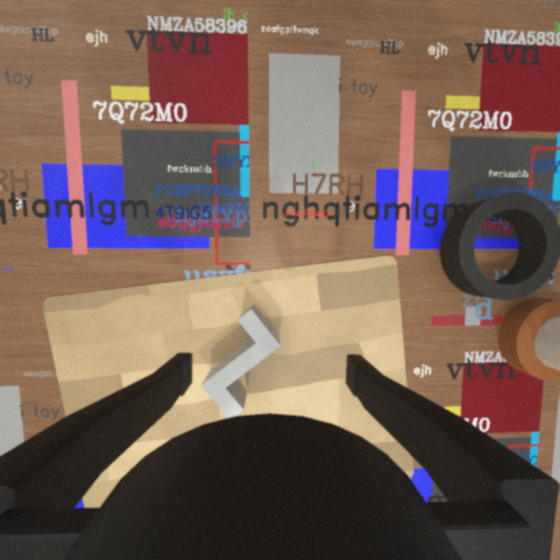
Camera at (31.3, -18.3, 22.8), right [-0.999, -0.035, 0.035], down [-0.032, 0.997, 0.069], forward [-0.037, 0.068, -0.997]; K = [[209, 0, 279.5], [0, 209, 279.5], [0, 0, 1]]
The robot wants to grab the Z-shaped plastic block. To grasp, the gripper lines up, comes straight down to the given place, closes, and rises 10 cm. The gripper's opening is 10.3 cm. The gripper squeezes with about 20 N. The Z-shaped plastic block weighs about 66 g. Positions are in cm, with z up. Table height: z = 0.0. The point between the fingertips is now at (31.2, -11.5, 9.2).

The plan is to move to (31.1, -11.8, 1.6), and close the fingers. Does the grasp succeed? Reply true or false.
true

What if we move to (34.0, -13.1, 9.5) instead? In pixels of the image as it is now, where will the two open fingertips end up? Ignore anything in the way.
(146, 344) and (307, 346)

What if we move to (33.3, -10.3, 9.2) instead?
(161, 384) and (316, 385)
